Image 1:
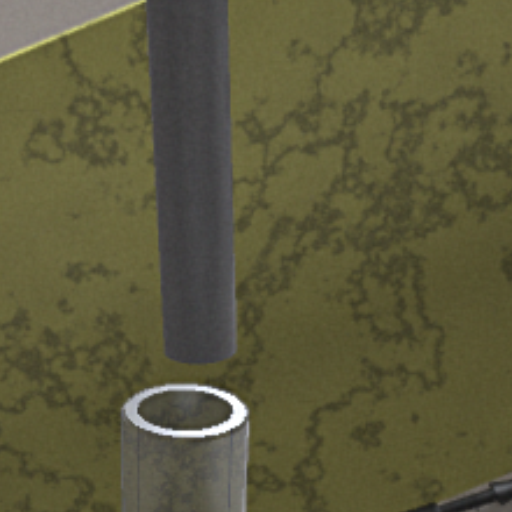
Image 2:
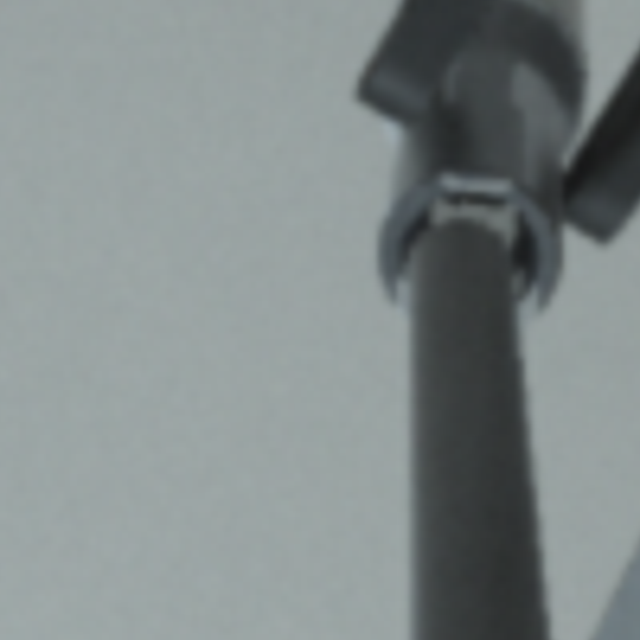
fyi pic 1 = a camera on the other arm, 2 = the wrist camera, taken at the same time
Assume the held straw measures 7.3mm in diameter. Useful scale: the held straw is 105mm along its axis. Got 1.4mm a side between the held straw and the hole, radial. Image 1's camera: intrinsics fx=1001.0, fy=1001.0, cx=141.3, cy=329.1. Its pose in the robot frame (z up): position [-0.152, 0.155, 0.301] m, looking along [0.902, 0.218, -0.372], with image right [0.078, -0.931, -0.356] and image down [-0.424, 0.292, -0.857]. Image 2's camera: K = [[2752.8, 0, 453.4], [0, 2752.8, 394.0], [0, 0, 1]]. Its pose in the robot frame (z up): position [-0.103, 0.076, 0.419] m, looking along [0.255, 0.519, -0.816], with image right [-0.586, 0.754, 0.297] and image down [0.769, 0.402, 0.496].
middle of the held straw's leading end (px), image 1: (200, 349)
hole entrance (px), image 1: (185, 409)
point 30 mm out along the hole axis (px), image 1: (190, 120)
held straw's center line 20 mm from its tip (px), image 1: (192, 152)
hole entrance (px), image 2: (469, 258)
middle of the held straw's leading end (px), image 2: (460, 267)
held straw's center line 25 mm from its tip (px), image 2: (468, 418)
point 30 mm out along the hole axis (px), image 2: (455, 421)
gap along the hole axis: 7.3 mm
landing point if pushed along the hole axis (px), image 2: (463, 233)
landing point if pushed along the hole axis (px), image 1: (198, 415)
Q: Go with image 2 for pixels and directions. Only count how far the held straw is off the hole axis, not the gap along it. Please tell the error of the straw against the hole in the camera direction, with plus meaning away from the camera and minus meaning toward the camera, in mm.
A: -1.9 mm
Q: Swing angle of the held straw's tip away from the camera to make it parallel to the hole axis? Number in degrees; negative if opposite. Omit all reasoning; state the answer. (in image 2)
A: 2
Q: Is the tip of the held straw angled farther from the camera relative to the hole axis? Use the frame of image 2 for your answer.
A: no
